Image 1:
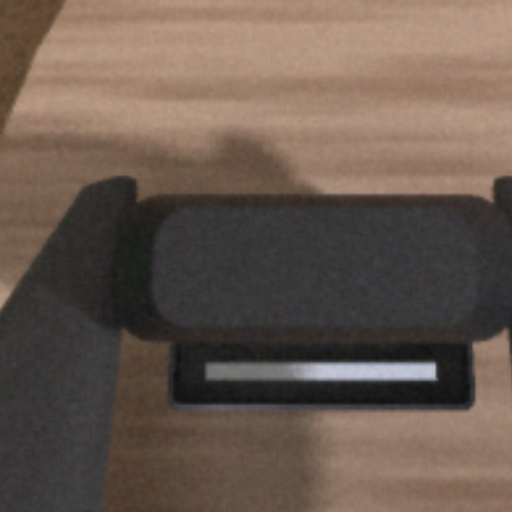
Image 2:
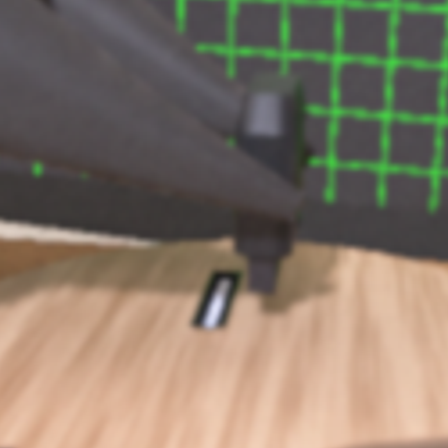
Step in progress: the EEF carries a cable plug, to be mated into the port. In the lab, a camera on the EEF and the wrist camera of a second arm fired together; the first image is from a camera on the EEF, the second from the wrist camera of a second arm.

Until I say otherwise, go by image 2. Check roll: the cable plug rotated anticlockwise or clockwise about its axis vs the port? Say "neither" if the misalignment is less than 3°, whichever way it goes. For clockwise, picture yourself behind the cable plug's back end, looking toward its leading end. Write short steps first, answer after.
Across its leading end, its midline runs from (255, 266) to (281, 267)
Matched to the port, that would run from (255, 266) to (281, 267)
So it's rolled about 0°
=> neither
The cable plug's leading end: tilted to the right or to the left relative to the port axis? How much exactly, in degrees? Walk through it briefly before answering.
Leading end at (268, 267)
30 mm back along its center line: (273, 111)
If it were straight, that would be at (273, 111)
The difference has a component of 0.0 px to the right
At about 5.56 px/mm, that's 0.0 / 5.56 = 0.0 mm
Its back end leans asin(0.0 / 30) = 0° that way
=> 0°
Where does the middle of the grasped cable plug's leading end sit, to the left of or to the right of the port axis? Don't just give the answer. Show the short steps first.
Leading end at (268, 267), port at (218, 297)
Gap along the axis ≈ 6.5 mm
Pushed straight in, it lands at (266, 298)
Its miss has a component of 48.6 px to the right
Scale that way ≈ 5.22 px/mm
Offset = 48.6 / 5.22 = 9.3 mm
=> Right
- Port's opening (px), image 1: (321, 372)
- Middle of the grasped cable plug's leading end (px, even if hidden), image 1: (315, 269)
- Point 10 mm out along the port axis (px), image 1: (321, 378)
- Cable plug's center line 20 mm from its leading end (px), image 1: (315, 267)
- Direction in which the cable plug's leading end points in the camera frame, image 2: [-0.05, 0.94, 0.33]
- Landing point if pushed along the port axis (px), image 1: (315, 269)
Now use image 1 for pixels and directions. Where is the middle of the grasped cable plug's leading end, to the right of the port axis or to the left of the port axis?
Left
